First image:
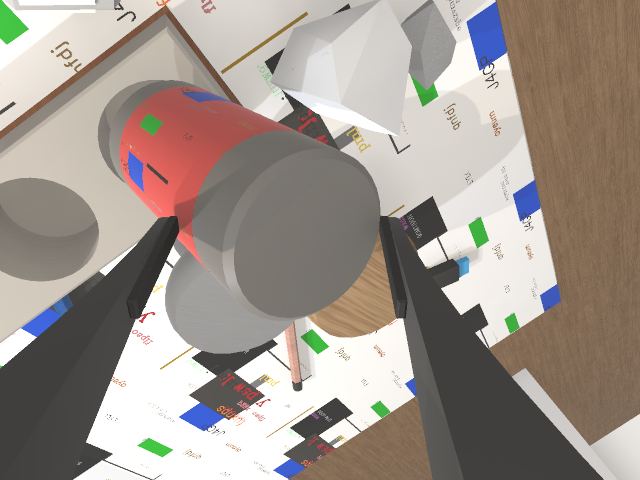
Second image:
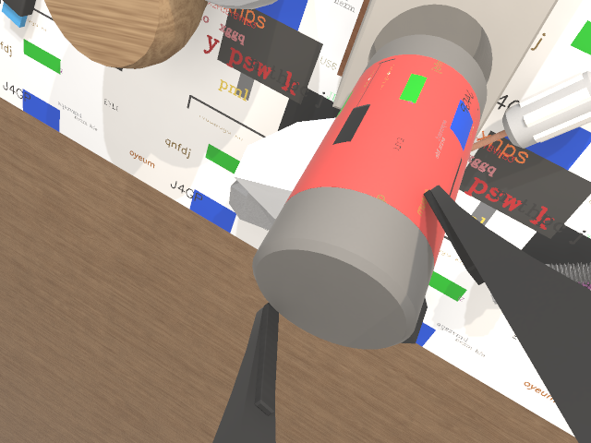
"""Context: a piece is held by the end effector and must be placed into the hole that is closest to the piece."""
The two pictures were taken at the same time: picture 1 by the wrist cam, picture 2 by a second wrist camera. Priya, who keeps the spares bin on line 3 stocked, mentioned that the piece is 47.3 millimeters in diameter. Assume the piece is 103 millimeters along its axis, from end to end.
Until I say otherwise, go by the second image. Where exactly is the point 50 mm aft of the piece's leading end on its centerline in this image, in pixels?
[385, 173]
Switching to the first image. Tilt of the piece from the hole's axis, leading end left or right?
Left
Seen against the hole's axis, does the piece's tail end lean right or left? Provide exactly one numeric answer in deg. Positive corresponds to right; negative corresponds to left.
18
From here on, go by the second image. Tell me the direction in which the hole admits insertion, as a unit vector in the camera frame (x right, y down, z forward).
[0.19, -0.59, 0.79]
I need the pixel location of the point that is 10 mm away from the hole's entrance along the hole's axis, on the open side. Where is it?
[428, 77]
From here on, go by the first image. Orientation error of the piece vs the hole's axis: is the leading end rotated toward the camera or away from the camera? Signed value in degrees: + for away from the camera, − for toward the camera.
3
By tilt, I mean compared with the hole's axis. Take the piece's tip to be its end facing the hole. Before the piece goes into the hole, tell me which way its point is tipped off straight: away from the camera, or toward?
Away
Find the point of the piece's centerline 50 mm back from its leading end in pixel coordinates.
[223, 179]
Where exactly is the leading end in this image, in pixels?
[170, 141]
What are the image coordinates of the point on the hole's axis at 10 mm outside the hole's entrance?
[161, 147]
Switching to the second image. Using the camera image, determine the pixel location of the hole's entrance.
[428, 68]
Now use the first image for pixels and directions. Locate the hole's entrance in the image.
[161, 139]
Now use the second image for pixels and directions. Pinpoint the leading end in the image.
[423, 89]
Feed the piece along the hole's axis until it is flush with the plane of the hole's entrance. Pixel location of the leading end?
[423, 78]
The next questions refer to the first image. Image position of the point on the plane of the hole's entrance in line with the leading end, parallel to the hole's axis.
[169, 132]
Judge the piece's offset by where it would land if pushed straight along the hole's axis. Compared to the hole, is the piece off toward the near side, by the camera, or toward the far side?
Toward the near side, 2.9 mm.
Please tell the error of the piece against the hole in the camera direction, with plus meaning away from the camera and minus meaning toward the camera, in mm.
-2.9 mm
